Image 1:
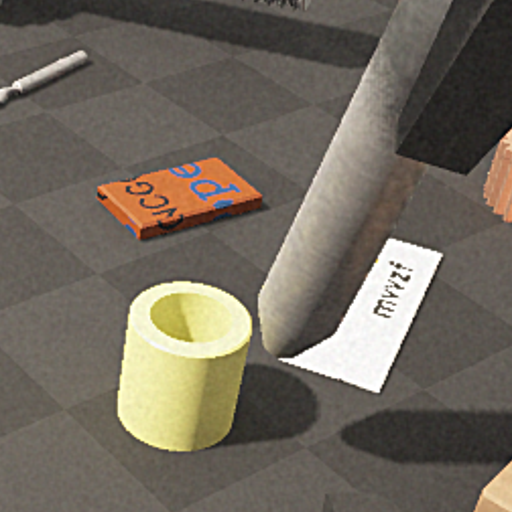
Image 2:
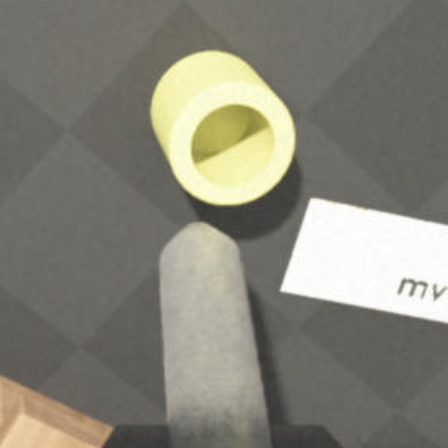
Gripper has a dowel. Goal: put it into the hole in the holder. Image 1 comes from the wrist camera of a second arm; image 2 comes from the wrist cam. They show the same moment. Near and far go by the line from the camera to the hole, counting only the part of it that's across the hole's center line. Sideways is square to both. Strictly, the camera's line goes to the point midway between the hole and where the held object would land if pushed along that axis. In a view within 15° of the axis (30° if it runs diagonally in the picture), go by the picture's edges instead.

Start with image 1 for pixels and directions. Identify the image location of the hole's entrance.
[191, 317]

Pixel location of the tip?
[281, 345]

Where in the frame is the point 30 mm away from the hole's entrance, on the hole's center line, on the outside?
[219, 153]

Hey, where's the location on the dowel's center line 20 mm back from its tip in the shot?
[329, 252]

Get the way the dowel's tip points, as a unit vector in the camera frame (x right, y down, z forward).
[-0.19, 0.63, 0.75]

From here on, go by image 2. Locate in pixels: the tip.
[197, 238]

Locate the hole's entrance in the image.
[232, 145]

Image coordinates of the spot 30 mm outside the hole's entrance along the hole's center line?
[277, 213]

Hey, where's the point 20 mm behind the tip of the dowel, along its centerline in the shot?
[205, 310]

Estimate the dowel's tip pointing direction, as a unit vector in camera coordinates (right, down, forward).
[0.00, -0.59, 0.81]

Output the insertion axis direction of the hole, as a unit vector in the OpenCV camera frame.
[-0.11, -0.44, 0.89]

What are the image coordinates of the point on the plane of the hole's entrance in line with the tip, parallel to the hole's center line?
[195, 234]

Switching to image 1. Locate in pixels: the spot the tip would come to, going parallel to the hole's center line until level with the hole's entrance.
[279, 353]

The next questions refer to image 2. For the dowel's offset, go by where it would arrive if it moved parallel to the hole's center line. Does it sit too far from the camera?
Yes.

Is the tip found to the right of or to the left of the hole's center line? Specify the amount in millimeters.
Left, 11.8 mm

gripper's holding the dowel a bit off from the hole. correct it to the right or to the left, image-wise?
to the right

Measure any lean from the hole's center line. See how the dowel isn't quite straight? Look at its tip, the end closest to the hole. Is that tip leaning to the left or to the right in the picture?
Right

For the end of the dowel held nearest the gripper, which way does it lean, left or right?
left

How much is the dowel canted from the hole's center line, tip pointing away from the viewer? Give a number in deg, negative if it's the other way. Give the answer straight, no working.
-5

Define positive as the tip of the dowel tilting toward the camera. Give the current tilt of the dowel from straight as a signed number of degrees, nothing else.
5

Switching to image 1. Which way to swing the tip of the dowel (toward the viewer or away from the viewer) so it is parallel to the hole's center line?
Toward

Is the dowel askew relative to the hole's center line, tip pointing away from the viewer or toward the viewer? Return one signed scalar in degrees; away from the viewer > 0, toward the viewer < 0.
6
